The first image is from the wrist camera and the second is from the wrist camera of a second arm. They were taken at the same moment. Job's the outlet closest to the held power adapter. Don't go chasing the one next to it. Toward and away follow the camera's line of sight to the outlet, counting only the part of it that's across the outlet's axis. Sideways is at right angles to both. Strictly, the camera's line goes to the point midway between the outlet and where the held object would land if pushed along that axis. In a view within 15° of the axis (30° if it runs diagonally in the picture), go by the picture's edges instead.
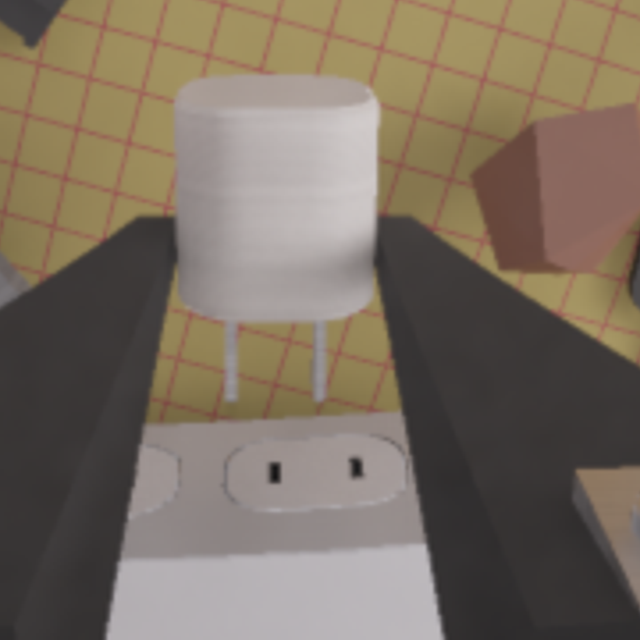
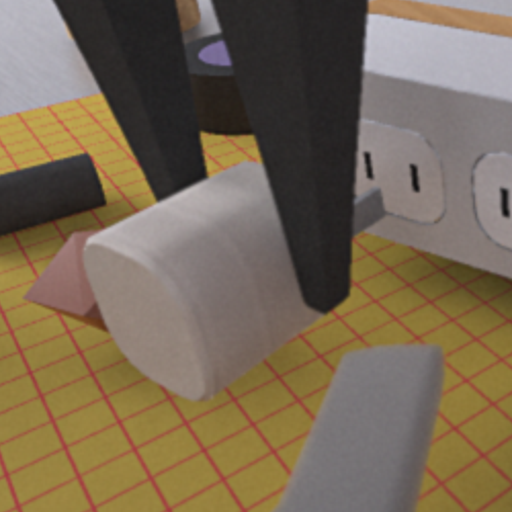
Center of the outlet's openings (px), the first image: (315, 470)
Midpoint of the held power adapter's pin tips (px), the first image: (274, 393)
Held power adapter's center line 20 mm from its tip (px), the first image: (275, 264)
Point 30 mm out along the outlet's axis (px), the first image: (305, 291)
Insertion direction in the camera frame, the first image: [0.06, 0.96, 0.28]
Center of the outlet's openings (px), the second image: (391, 171)
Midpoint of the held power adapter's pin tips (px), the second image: (357, 192)
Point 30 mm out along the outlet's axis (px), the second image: (286, 239)
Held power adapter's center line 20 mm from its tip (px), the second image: (275, 243)
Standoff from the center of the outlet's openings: 15.8 mm
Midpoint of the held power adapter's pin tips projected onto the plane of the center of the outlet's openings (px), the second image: (409, 160)
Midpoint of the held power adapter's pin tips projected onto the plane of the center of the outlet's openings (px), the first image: (281, 485)
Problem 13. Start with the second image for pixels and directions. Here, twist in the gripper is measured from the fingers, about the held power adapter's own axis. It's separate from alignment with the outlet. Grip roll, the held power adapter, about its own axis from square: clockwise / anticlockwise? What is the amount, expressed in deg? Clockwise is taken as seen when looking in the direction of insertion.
1.6° anticlockwise
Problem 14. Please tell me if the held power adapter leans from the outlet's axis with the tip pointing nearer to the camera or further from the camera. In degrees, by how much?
3.9° nearer
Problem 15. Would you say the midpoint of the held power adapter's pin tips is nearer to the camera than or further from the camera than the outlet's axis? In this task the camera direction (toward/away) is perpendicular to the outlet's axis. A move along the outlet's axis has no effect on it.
Nearer
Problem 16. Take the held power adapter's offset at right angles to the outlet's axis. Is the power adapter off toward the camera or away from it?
toward
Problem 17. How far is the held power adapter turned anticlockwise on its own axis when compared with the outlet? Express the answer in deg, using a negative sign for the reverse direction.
1.6
